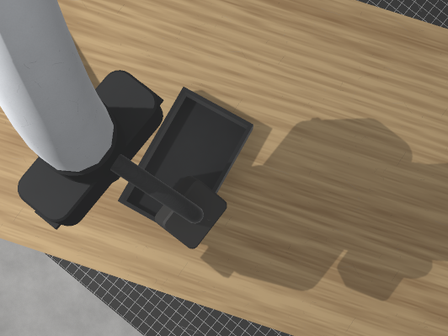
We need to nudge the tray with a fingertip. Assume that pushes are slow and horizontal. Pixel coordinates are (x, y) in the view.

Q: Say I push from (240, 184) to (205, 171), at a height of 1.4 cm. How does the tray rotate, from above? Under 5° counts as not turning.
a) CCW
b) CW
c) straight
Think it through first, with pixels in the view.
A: In the view, it goes mostly left.
The center of mass is at (186, 164).
The push's line passes through the center of mass.
Pushing left, through the center of mass, slides it with almost no turn.
Answer: c
